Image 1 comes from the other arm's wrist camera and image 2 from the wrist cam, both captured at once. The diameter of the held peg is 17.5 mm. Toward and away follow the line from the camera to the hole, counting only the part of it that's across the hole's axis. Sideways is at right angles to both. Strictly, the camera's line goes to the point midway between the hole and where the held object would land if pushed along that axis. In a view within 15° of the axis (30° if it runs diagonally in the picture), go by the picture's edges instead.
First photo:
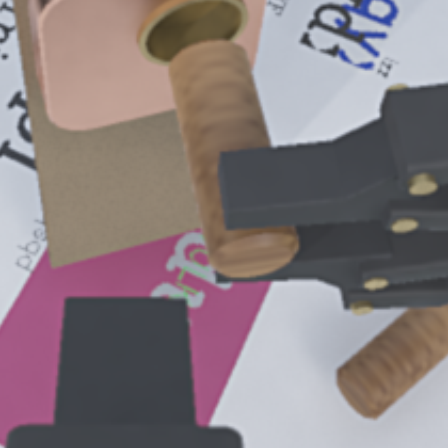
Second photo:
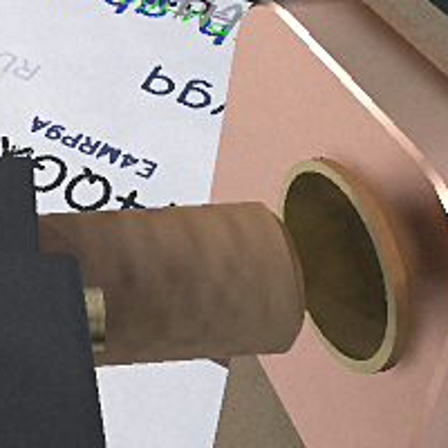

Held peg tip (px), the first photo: (206,58)
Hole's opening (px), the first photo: (194,32)
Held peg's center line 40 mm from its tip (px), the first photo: (248,230)
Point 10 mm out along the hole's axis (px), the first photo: (208,69)
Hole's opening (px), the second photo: (330,262)
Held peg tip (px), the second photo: (280,274)
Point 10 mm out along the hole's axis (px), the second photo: (257,275)
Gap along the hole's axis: 7.2 mm
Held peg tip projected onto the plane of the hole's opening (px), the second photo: (332,265)
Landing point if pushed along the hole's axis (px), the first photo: (196,31)

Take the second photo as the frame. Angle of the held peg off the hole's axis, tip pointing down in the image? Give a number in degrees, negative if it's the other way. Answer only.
5

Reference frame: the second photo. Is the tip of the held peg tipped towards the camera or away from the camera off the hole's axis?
Towards

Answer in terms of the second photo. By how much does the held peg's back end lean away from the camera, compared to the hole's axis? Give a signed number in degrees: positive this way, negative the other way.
4
